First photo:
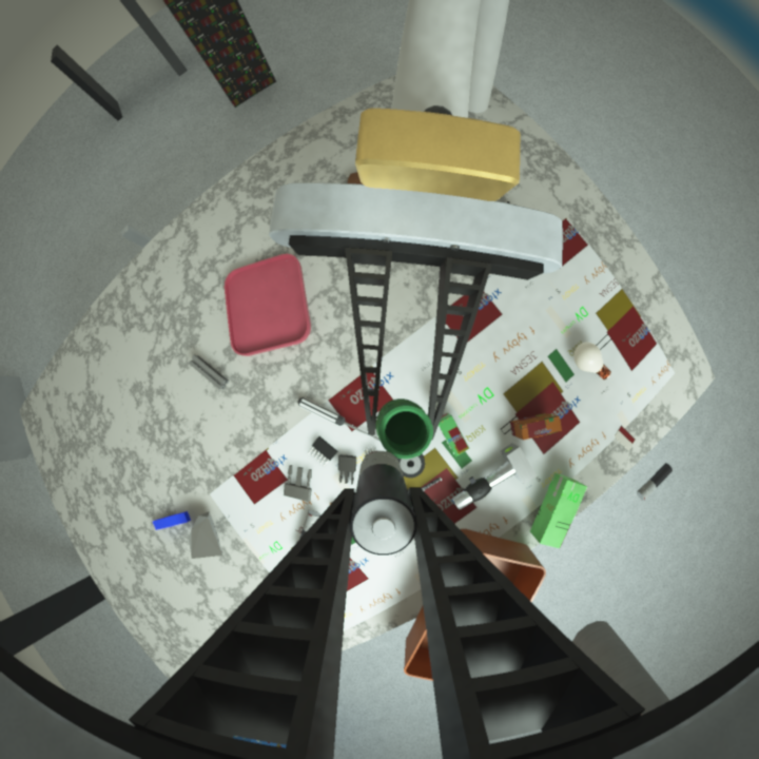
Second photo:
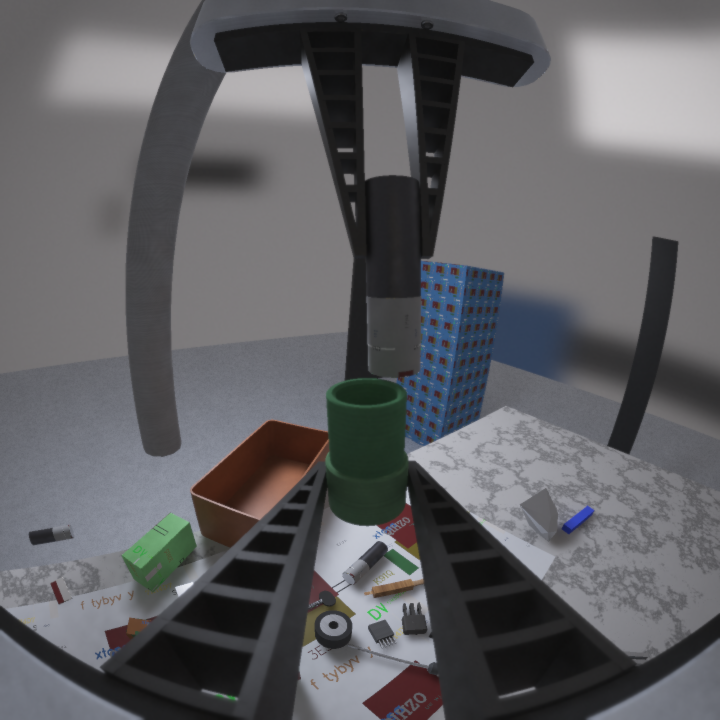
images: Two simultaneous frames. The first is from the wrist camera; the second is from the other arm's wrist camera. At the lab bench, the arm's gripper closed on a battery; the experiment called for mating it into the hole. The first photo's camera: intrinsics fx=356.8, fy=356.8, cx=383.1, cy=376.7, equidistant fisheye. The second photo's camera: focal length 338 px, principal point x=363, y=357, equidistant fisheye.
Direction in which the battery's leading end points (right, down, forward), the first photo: [-0.02, 0.01, 1.00]
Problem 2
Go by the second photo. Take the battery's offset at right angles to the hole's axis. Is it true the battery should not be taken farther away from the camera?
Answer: Yes
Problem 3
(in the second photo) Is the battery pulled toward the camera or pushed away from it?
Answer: pushed
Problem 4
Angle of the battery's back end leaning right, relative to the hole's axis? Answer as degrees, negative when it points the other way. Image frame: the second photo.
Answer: -1
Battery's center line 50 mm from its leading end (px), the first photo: x=382, y=508
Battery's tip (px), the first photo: x=380, y=470
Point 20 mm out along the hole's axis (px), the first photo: x=409, y=438
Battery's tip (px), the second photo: x=394, y=370
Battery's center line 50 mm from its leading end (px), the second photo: x=392, y=224
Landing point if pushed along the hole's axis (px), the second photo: x=394, y=372
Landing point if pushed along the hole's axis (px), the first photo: x=380, y=469
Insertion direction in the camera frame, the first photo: [-0.01, 0.03, 1.00]
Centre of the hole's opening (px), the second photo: x=366, y=391
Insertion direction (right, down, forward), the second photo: [0.01, 0.96, 0.28]
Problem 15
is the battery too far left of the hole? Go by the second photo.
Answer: no
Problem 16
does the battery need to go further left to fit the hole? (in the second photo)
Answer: yes
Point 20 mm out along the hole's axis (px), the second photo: x=365, y=325
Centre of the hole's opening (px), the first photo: x=406, y=432
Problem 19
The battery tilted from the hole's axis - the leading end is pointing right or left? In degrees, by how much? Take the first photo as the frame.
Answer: Left, 1°
